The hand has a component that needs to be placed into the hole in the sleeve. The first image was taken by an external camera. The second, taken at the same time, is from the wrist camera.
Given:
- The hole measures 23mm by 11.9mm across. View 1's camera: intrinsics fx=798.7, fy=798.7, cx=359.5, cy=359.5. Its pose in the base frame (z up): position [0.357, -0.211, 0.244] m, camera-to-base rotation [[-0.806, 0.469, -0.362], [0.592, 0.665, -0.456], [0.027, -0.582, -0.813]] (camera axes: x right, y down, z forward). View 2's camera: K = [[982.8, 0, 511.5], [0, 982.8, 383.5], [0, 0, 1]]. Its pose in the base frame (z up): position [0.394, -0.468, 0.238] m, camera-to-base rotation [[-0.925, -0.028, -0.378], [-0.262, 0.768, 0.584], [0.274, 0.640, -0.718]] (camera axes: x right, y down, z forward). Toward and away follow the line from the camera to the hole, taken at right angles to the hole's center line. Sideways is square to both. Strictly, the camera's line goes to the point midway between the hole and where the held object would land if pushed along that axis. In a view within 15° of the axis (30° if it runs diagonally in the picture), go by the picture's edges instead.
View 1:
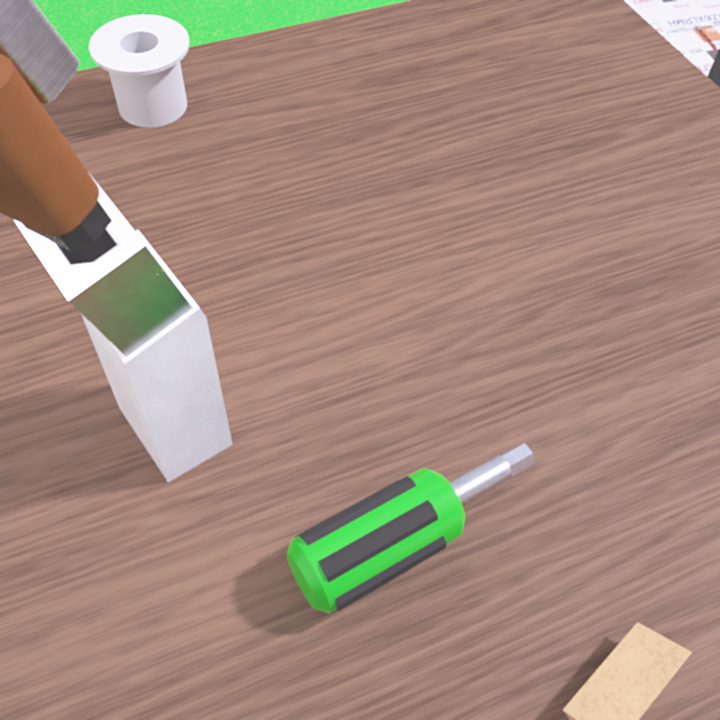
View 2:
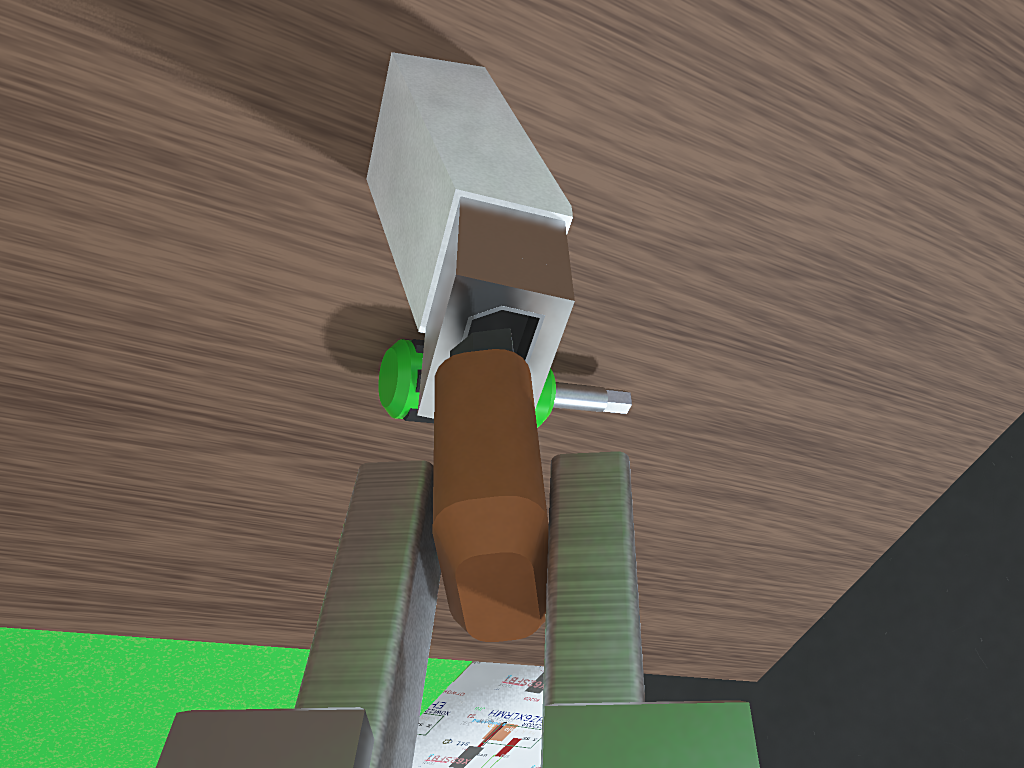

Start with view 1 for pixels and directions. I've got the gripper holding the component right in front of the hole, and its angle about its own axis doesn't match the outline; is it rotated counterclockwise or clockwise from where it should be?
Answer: It's rotated 21.2° counterclockwise from where it should be.
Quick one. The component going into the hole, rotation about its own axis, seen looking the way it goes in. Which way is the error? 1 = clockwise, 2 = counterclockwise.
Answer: 2
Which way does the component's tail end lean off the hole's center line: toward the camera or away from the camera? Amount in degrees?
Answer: away, 0.7°
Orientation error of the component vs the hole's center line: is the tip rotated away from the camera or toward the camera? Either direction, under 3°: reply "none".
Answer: none
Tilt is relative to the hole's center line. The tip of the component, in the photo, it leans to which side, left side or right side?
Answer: left
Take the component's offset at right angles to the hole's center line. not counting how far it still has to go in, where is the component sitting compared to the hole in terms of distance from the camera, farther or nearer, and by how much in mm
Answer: nearer, 1.0 mm
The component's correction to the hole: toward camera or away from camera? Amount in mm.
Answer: Away from camera, 1.0 mm.
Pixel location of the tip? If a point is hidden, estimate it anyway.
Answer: [64, 223]
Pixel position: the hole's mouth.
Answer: [76, 230]
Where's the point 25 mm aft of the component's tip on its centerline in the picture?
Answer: [6, 150]
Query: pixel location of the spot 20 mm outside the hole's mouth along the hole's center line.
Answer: [31, 179]
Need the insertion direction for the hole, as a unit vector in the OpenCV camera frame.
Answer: [0.19, 0.43, 0.88]
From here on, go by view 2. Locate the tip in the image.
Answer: [486, 380]
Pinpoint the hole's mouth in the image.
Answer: [492, 360]
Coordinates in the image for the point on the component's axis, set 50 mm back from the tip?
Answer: [498, 589]
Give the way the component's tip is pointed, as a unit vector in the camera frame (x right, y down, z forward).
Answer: [-0.05, -0.60, 0.79]
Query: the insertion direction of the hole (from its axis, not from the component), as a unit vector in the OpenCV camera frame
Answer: [-0.02, -0.61, 0.79]
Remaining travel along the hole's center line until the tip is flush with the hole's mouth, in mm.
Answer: 5.2 mm
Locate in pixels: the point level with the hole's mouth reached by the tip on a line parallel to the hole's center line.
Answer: [486, 364]
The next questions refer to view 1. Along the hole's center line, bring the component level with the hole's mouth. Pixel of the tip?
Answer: [75, 235]
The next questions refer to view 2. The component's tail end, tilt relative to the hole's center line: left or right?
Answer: right
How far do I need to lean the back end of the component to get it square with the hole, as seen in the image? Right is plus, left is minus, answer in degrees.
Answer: -2.2°
